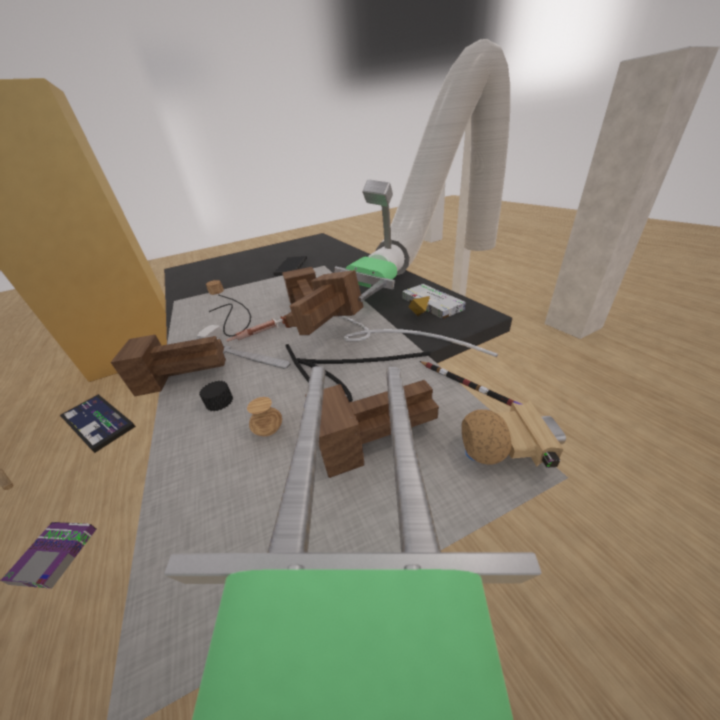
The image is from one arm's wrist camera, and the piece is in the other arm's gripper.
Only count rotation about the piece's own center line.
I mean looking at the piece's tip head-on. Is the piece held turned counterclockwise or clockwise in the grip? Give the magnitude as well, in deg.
18.5° counterclockwise
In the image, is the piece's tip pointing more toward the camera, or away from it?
toward
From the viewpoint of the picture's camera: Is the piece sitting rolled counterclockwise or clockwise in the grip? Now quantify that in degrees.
18.5° counterclockwise
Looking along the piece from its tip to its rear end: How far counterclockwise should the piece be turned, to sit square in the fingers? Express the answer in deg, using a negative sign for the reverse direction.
-18.5
